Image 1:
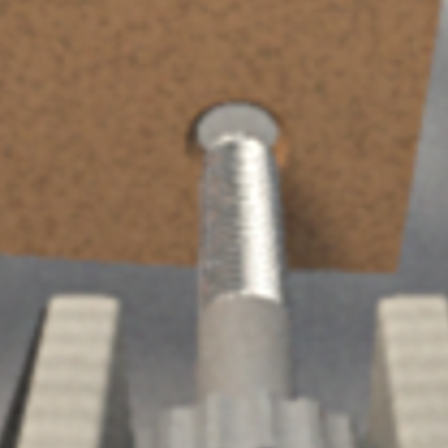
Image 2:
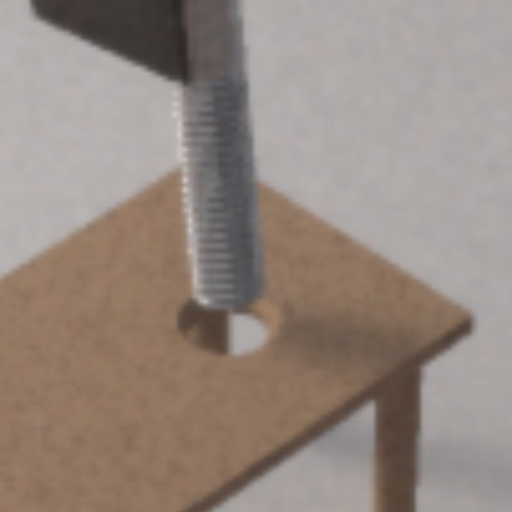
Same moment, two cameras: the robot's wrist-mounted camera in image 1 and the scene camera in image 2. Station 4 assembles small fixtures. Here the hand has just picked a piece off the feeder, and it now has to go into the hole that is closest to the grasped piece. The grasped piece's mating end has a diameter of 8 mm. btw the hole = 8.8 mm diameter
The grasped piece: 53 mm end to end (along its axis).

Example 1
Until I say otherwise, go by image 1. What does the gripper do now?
Swing the piece's tail end 7 degrees away from the camera, pivoting on its leading end. Then guide it straight in.
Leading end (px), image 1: [239, 165]
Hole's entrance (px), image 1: [237, 143]
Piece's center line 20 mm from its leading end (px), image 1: [242, 274]
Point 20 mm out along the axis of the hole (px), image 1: [236, 267]
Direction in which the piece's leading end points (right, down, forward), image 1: [-0.02, -0.32, 0.95]
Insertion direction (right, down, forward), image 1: [-0.01, -0.44, 0.90]
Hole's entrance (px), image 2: [228, 320]
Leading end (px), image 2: [230, 290]
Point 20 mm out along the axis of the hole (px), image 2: [228, 170]
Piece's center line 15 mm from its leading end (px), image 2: [218, 170]
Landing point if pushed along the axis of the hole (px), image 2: [230, 319]
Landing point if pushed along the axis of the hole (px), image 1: [239, 143]
